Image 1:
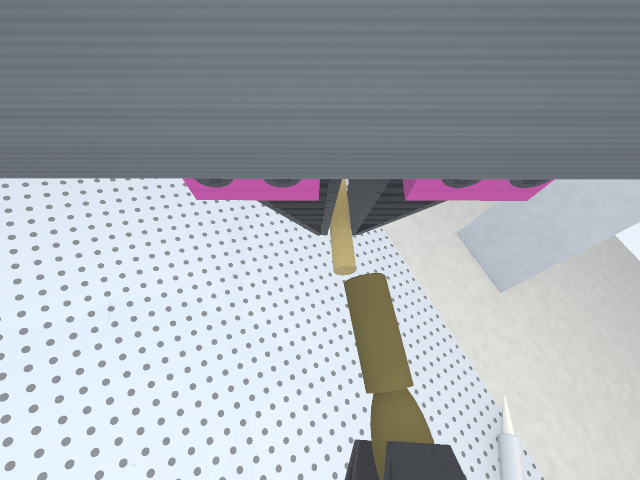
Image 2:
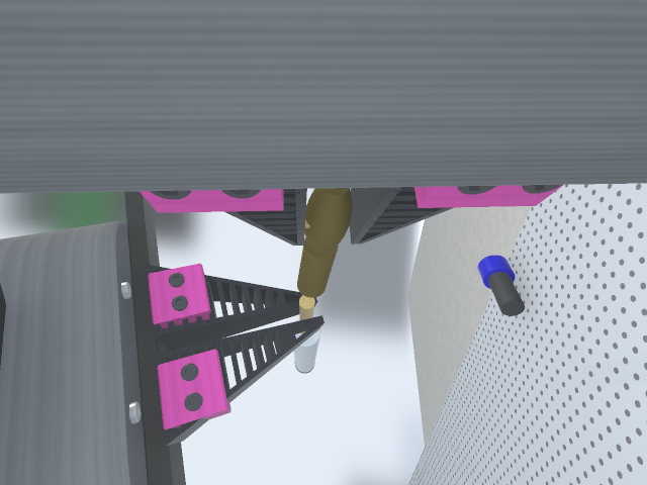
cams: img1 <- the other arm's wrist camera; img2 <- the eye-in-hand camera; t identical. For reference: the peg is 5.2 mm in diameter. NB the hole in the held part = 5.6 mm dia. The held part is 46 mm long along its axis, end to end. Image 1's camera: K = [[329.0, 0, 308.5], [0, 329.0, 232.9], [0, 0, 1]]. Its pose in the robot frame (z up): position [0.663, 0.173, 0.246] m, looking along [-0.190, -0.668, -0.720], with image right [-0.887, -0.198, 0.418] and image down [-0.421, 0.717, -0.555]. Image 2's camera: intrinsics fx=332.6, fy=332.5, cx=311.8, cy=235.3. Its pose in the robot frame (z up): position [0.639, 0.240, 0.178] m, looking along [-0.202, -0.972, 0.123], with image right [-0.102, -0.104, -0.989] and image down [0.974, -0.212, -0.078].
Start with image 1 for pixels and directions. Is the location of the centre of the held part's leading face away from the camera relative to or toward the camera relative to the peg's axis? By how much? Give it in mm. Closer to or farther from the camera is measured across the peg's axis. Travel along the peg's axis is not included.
3.7 mm away
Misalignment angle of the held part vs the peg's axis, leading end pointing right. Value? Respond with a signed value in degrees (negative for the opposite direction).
-5.6
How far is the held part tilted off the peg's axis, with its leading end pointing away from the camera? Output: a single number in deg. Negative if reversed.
-9.1
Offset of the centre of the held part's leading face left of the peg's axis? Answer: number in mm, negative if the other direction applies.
-4.1
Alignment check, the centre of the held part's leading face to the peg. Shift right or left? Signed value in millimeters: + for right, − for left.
-4.1
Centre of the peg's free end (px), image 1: [344, 270]
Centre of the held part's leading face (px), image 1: [364, 279]
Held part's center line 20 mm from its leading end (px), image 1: [385, 371]
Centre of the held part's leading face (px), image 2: [311, 285]
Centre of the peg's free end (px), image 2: [307, 301]
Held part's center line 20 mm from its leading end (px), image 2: [319, 251]
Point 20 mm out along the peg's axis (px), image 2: [307, 279]
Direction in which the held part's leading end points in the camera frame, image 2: [-0.12, 0.62, 0.78]
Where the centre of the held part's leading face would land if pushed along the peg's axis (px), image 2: [311, 286]
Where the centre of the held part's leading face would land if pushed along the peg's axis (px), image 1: [363, 275]
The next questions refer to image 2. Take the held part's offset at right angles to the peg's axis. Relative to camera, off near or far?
Far
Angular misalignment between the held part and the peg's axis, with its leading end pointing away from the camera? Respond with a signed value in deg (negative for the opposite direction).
-9.4
